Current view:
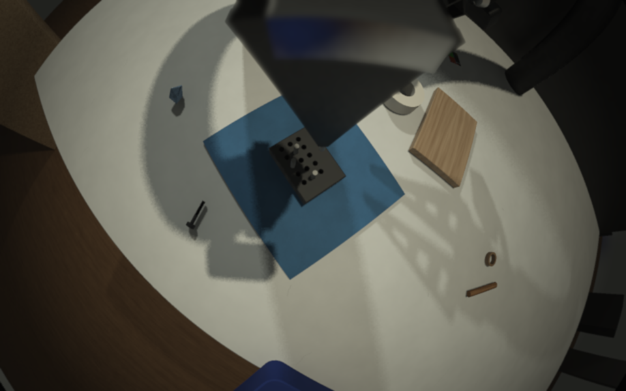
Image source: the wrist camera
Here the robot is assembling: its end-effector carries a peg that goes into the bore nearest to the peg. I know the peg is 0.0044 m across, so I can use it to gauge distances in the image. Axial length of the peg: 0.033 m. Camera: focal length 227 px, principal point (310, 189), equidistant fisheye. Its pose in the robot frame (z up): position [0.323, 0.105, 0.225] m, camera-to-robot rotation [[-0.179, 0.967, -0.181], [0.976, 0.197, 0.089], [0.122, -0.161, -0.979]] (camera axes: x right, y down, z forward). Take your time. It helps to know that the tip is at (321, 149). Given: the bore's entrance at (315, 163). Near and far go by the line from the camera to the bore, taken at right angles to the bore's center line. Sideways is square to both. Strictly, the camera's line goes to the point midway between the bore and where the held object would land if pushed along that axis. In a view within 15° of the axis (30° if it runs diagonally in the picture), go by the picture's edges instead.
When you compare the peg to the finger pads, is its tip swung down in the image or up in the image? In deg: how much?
Unclear from this view: somewhere between 13 degrees up and 33 degrees down. A closer look or another angle would help.
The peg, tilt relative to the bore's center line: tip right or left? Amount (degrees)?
Can't tell exactly from this view: somewhere between 14 degrees left and 39 degrees right. A closer look or another angle would help.
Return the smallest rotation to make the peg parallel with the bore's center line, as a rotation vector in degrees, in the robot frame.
[-4, -2, 0]
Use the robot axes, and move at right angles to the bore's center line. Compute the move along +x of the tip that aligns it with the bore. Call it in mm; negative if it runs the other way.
-2
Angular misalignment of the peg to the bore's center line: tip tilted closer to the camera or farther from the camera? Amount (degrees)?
Unclear from this view: probably between 8 degrees closer and 48 degrees farther. I'd look again from closer, or from another side.
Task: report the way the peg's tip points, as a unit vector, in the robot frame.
[-0.03, 0.07, -1.00]
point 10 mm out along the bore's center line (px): (316, 160)
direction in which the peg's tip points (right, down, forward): [-0.05, 0.15, 0.99]
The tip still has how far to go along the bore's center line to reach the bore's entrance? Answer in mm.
Hard to tell from this far: roughly 26 to 49 mm. A closer look would help.
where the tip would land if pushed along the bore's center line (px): (313, 164)
